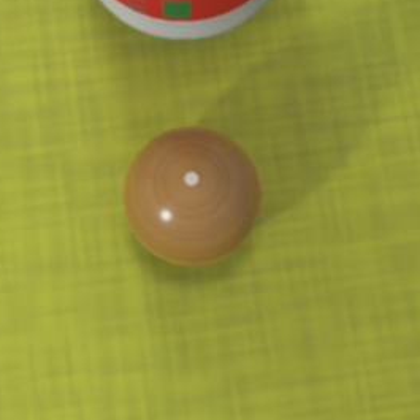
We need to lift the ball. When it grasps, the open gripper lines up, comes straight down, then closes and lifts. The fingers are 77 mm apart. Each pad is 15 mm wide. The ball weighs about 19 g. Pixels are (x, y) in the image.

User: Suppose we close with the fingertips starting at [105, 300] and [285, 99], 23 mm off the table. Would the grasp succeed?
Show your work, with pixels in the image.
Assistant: Way in: clear.
The fingers overlap it by 17 mm from their tips.
Width at the pads: 38 mm
Once gripped, the pads press on it about 10° from head-on.
Weight: about 19 g
Center of mass: [192, 195], 2 mm horizontally from the middle of where it's gripped
The pads can hold that.
Answer: Yes.
